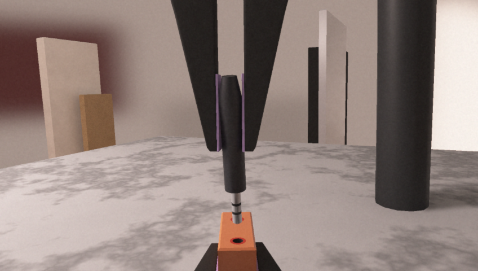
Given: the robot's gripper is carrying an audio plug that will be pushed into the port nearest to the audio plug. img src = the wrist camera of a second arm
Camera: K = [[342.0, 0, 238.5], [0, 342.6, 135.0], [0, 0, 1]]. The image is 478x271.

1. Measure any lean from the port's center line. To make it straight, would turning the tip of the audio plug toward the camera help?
Yes

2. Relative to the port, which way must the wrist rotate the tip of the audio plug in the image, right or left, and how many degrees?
Left, 2 degrees

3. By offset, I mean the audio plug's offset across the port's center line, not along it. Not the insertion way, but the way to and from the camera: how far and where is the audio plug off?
1.5 mm too close to the camera

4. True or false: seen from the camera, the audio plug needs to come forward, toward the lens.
False

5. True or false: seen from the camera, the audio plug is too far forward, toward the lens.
True
